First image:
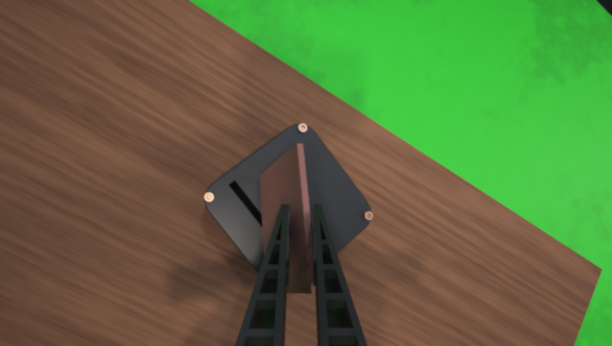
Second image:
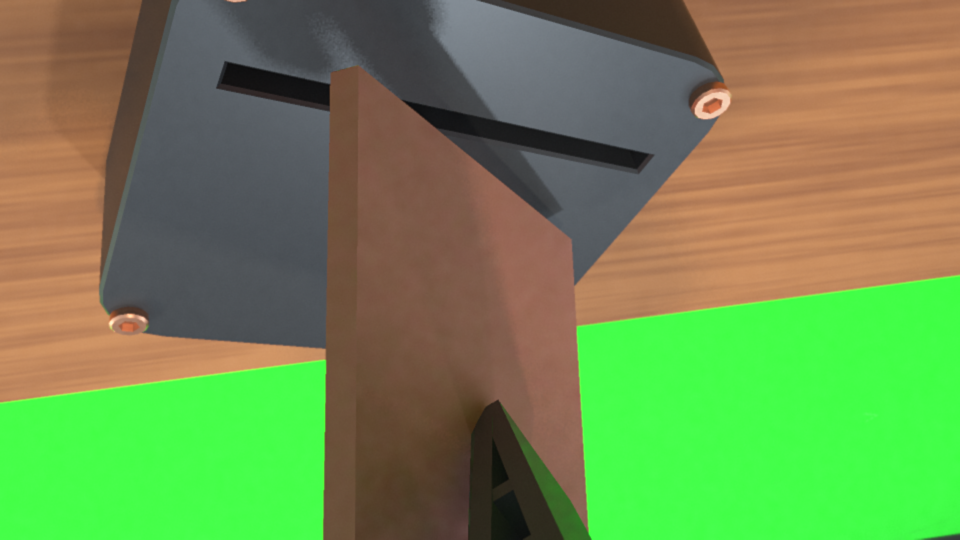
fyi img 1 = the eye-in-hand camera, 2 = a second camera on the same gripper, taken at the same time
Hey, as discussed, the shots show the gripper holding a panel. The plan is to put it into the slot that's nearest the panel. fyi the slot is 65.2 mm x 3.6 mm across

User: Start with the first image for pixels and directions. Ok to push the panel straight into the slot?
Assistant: Not yet. Swing the panel's rear end 17 degrees to the left and 14 degrees toward the bottom of the picture, pivoting on its leading end. Roll it 37 degrees anticlockwise, as seen from its rear end. Shift the panel 1.4 mm to the right and 1.4 mm toward the top of the picture. Then slide it straight in.
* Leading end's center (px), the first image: (265, 230)
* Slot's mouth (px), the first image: (266, 226)
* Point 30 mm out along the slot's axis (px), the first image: (271, 231)
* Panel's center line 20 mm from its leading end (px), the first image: (279, 224)
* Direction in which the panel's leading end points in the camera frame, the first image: [-0.47, 0.29, 0.83]
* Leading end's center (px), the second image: (479, 174)
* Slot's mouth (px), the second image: (459, 125)
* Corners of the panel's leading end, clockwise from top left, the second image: (330, 71), (358, 63), (571, 238), (552, 241)
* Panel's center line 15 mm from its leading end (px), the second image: (482, 284)
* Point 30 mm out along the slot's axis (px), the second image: (503, 299)
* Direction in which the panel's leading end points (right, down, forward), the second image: [-0.03, -0.96, 0.27]
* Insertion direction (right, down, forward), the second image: [-0.19, -0.80, 0.57]
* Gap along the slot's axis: 11.2 mm
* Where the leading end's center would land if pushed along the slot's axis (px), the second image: (463, 114)
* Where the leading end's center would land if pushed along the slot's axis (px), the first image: (263, 228)

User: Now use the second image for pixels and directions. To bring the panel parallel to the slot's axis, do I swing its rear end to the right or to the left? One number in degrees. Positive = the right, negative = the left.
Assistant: 12

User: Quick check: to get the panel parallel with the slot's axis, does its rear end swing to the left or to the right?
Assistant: Right
